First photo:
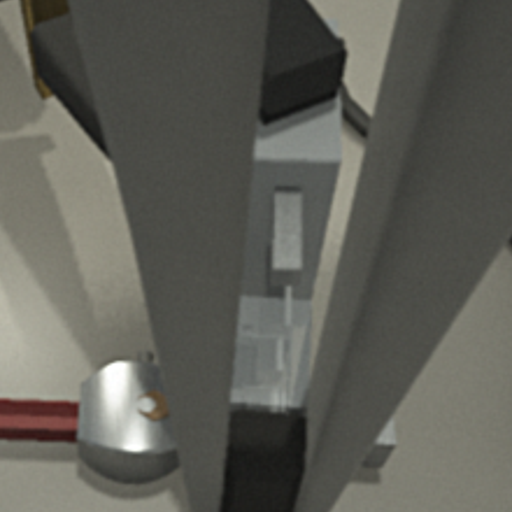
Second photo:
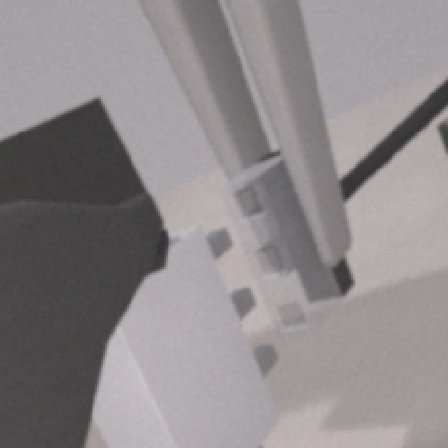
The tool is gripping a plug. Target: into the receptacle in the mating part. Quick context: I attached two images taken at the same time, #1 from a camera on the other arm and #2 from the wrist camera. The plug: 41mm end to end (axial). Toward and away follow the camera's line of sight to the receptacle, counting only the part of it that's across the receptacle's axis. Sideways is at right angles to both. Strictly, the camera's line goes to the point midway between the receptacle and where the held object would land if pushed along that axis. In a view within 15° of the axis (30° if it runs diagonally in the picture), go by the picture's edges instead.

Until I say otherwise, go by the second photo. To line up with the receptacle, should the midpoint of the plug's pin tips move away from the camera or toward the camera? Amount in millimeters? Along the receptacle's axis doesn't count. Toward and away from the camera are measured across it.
Toward, 3 mm

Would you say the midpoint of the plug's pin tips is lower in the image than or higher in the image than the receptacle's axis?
Lower

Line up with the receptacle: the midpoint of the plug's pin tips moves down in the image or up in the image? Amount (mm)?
Up, 1 mm

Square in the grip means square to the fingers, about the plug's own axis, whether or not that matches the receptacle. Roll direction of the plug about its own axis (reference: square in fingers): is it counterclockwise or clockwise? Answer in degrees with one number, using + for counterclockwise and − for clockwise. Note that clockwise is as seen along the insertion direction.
0

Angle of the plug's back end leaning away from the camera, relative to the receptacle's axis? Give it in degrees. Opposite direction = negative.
-2

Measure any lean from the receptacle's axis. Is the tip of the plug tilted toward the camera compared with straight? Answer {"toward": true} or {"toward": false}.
{"toward": false}
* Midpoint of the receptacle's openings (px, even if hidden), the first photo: (263, 374)
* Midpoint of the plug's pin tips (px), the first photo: (277, 331)
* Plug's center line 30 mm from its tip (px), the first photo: (279, 173)
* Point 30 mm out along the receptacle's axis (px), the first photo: (274, 207)
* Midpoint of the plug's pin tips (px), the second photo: (245, 297)
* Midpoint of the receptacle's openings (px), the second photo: (268, 263)
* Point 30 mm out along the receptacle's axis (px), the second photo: (191, 338)
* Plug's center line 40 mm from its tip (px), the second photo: (131, 414)
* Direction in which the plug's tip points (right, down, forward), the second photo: [0.48, -0.51, 0.72]
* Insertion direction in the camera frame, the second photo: [0.50, -0.52, 0.69]
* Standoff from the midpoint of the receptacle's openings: 9 mm
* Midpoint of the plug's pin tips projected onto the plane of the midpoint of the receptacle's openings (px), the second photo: (266, 276)
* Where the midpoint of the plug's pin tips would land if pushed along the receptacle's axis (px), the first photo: (274, 385)

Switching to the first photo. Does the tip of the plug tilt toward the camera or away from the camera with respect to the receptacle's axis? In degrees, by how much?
Away, 1 degree

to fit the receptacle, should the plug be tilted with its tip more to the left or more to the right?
left
